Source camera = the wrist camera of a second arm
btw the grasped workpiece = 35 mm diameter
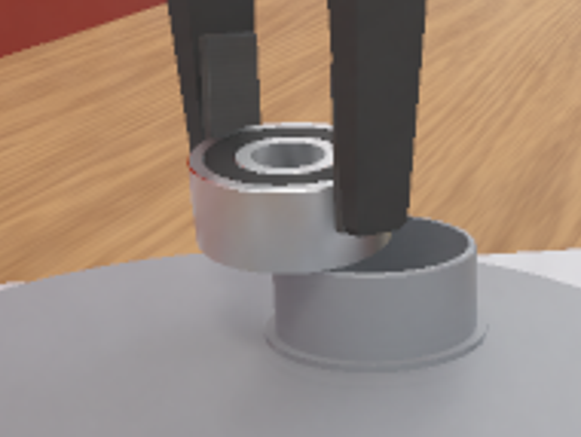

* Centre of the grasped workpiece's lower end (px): (295, 233)
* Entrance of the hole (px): (374, 242)
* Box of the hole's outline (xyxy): [278, 215, 469, 273]
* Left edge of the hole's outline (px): (278, 244)
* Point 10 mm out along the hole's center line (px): (373, 191)
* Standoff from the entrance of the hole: 2.2 mm
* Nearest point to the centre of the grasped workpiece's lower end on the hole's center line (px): (374, 231)
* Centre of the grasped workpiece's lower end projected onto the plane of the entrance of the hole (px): (296, 245)
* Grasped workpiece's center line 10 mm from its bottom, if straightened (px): (292, 181)
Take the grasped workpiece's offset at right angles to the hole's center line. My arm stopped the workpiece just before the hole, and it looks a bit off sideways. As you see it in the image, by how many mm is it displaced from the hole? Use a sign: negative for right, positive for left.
+14.4 mm
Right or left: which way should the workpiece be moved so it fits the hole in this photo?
right
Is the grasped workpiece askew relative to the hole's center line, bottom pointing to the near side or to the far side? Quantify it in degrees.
6° to the far side
